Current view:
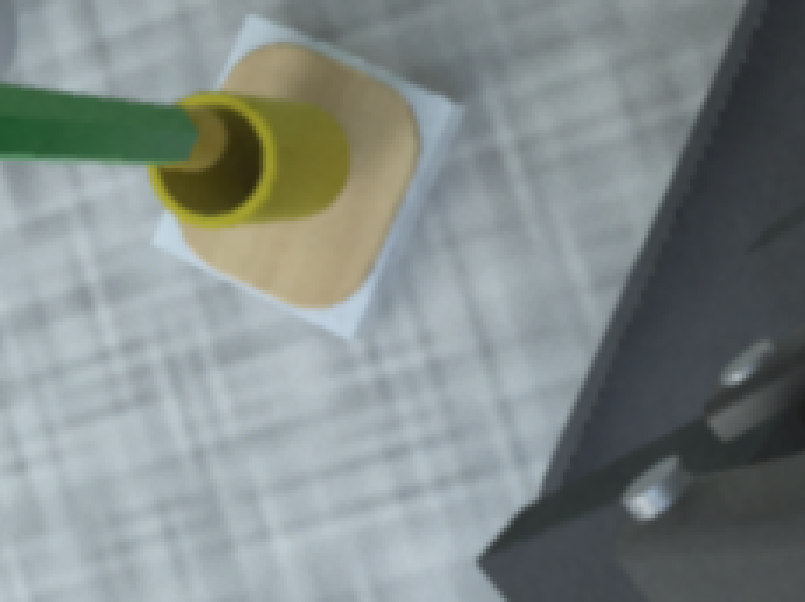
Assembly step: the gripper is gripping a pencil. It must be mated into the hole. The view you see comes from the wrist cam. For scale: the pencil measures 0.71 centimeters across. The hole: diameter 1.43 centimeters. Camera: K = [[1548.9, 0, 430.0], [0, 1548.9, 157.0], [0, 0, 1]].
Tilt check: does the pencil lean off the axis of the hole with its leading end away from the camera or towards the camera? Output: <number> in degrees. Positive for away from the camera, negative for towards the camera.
0
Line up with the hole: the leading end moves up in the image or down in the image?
Down
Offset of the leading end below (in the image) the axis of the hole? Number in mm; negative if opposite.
-2.5
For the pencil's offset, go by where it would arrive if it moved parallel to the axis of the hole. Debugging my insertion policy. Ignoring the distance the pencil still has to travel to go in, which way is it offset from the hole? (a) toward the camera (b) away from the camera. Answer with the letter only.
a
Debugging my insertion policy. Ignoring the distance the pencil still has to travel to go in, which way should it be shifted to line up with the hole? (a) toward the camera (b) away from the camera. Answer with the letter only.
b
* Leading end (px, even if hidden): (199, 138)
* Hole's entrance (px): (210, 159)
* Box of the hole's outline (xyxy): [156, 102, 264, 216]
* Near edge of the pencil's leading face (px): (220, 138)
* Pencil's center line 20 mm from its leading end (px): (127, 132)
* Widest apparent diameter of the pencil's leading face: 44 px
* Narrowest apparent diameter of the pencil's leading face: 42 px
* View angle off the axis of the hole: 21 degrees
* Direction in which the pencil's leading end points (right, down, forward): [0.22, 0.02, 0.97]
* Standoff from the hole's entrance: 14.1 mm
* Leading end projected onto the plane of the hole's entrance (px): (241, 140)
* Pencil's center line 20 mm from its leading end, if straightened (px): (127, 135)
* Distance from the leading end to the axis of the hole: 4.7 mm
